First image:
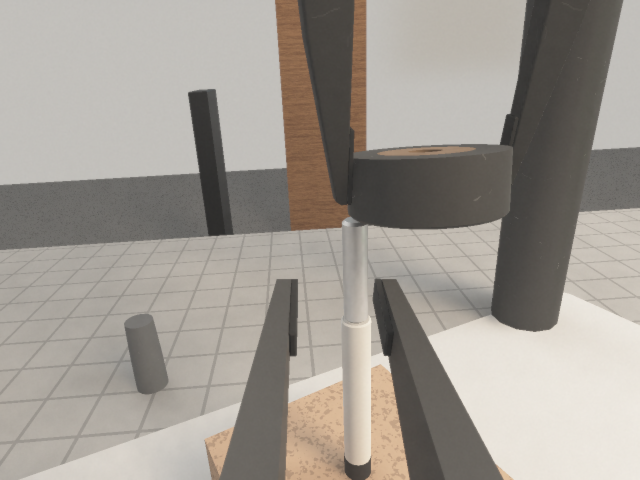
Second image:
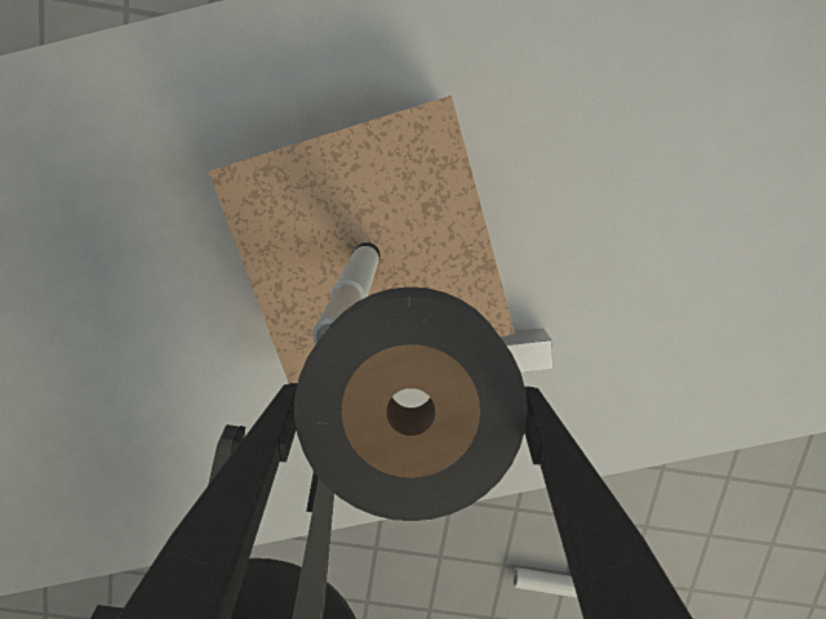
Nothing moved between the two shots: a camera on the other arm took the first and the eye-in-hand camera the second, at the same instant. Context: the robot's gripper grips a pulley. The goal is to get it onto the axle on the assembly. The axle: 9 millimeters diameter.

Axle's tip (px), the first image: (354, 219)
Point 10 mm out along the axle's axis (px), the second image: (324, 350)
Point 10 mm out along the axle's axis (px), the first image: (354, 191)
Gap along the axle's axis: 4 mm
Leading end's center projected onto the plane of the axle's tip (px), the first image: (424, 223)
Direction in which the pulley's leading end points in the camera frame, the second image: [-0.01, -0.15, 0.99]
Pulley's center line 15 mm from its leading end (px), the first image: (425, 163)

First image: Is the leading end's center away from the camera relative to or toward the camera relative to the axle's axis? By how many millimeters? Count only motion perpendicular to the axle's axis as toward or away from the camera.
Toward, 3 mm

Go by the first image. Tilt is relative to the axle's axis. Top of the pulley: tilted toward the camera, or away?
Away

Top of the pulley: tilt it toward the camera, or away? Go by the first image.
Toward
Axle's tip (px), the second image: (330, 336)
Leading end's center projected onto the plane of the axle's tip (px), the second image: (411, 380)

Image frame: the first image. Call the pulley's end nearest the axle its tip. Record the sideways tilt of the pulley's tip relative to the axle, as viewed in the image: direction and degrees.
Right, 2°

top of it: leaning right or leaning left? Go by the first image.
left
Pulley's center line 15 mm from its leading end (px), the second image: (410, 406)
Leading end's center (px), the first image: (425, 211)
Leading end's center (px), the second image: (411, 386)
